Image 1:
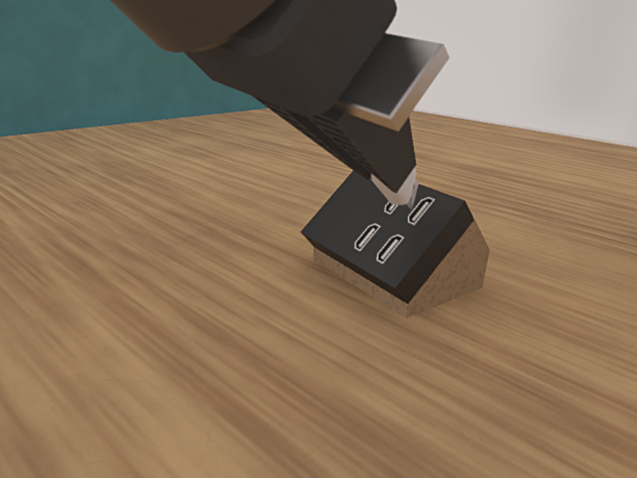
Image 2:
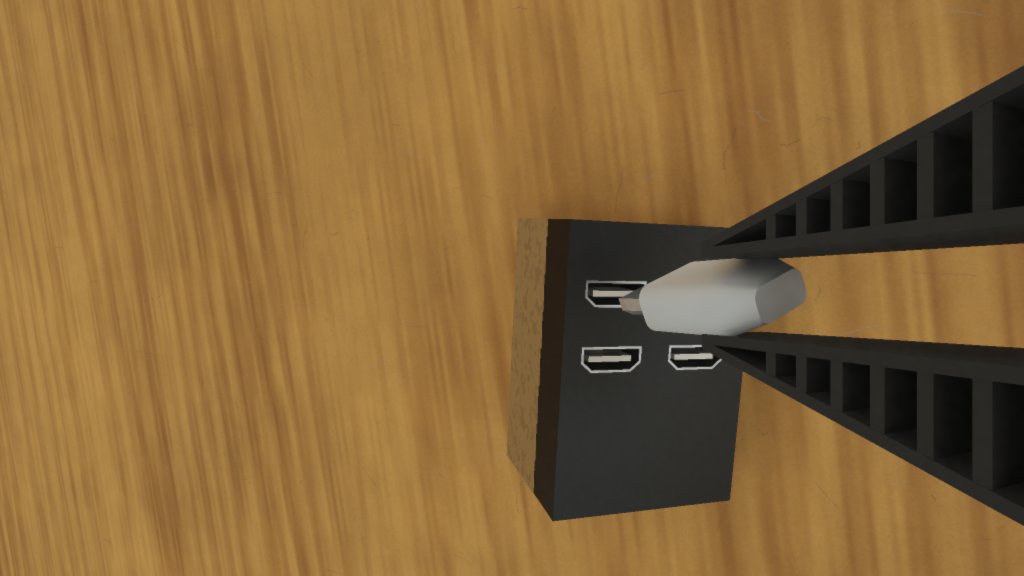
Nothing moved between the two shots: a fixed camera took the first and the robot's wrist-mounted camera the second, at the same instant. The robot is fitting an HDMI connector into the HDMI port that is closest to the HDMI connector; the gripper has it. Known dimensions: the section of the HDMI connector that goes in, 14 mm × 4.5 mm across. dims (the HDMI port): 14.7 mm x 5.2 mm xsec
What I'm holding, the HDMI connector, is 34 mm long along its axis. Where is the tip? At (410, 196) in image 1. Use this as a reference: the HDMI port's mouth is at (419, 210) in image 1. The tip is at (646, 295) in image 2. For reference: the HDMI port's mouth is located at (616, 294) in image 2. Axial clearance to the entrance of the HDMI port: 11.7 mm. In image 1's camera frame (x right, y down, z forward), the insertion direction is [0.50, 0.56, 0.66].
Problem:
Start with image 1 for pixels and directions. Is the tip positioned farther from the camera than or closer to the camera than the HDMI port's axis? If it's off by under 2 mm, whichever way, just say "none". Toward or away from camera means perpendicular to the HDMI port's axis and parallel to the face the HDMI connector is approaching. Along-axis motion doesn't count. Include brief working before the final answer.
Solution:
Image 1: tip at (410, 196), HDMI port at (419, 210)
Image 2: tip at (646, 295), HDMI port at (616, 294)
Let g be the gap along the axis, d the offset away from image 1's camera, and s the offset to the right in image 1
s ≈ -0.4 mm
In image 1 it looks 7.1 mm out along the axis: 0.7 g + 0.71 d = 7.1
In image 2 it looks -1.4 mm across the axis (down is positive): 0.97 d - 0.24 s = -1.4
Solving: g = 11.7 mm, d = -1.5 mm
=> none

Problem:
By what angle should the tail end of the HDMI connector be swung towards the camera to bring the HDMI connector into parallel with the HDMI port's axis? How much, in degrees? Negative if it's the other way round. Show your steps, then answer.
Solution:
Tip at (410, 196)
10 mm back along its center line: (402, 186)
If it were straight, that would be at (402, 182)
The difference has a component of 2.8 px closer to the camera
At about 1.54 px/mm, that's 2.8 / 1.54 = 1.8 mm
Its tail end leans asin(1.8 / 10) = 10° that way, so its tip points farther from the camera
=> -10

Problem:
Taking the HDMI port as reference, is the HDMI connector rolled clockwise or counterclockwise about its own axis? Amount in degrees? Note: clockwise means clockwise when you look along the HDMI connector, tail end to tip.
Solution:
counterclockwise, 23 degrees
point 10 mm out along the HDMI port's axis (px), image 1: (411, 196)
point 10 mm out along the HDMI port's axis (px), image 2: (637, 300)
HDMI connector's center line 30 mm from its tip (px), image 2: (759, 295)
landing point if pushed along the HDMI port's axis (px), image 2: (620, 289)
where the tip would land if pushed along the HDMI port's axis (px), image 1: (420, 212)
